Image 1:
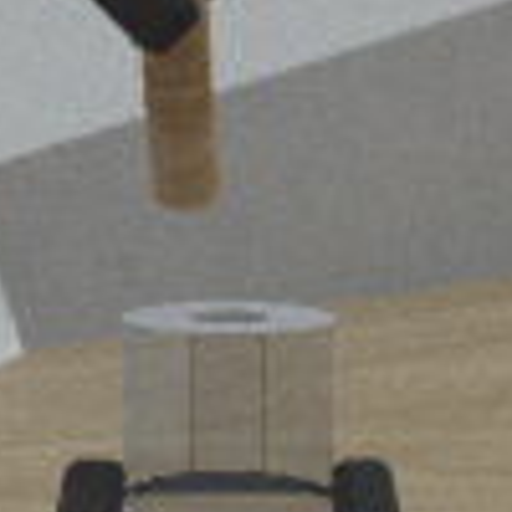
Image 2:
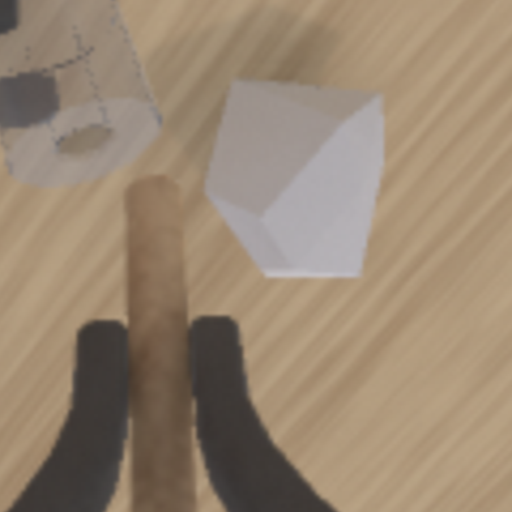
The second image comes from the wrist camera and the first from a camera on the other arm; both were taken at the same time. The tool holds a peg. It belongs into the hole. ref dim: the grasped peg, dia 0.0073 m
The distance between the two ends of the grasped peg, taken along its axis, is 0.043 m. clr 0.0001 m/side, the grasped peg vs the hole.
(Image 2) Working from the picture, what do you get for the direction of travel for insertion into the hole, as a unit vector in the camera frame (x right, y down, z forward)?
[-0.33, -0.78, 0.53]
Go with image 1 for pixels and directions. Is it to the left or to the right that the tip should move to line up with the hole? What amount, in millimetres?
4.4 mm right
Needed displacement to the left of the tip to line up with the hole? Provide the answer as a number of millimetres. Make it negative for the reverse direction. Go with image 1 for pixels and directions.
-4.4
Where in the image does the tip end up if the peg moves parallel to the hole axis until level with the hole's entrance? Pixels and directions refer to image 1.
[186, 307]
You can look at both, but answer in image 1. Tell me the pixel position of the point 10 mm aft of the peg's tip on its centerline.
[180, 112]
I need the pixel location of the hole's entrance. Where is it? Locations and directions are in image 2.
[85, 144]
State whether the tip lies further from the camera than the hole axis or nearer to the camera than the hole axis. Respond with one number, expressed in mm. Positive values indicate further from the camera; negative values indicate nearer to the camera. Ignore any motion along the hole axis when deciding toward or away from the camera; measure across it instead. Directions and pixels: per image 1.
6.7
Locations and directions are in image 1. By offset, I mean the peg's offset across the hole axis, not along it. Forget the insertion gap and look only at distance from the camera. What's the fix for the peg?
Move it toward the camera.
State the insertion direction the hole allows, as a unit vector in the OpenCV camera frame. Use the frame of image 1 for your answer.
[0.00, 1.00, 0.01]
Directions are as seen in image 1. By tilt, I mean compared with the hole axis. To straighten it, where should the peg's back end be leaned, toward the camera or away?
It should be leaned away from the camera.
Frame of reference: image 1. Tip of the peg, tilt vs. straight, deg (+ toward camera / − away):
-16°
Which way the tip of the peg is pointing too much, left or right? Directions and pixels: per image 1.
It points too much to the right.
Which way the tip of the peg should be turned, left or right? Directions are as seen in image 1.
It should be turned to the left.
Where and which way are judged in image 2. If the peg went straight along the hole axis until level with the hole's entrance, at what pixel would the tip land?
[127, 111]
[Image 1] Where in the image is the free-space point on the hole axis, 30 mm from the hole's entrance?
[229, 19]
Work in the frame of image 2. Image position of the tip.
[152, 183]
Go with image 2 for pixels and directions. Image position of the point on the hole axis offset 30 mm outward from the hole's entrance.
[155, 351]
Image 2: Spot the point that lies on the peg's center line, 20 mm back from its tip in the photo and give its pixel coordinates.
[158, 334]
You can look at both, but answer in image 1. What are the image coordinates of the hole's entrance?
[228, 316]
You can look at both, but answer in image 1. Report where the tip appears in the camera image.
[186, 203]
